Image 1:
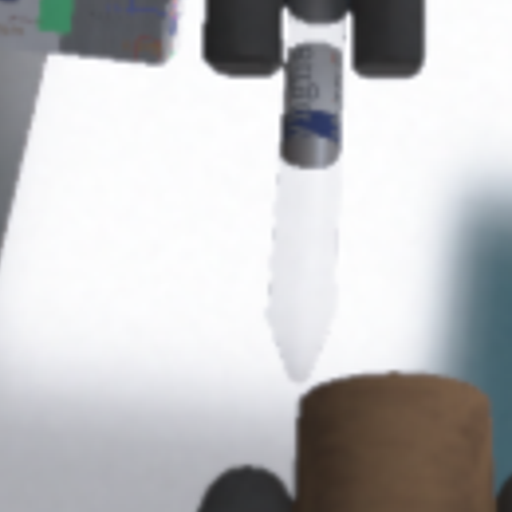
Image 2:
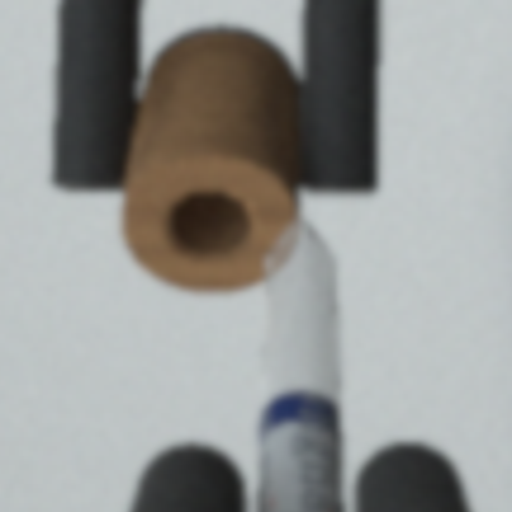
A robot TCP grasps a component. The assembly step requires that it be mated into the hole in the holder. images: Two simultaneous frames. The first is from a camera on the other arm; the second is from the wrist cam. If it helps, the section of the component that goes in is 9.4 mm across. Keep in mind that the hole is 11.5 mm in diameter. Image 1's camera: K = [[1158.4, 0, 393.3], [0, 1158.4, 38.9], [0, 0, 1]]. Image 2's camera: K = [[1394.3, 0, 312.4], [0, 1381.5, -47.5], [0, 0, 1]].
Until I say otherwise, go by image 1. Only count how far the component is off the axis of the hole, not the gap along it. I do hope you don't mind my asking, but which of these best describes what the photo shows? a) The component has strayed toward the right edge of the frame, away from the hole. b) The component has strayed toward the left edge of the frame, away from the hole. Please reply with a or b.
b

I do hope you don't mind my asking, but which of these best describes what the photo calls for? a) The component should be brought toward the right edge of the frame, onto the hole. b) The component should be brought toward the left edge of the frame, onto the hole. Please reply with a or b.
a

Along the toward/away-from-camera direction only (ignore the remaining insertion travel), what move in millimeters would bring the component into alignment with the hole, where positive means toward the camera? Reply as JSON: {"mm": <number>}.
{"mm": -1.9}

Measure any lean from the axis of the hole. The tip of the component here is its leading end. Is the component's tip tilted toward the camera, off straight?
Yes.
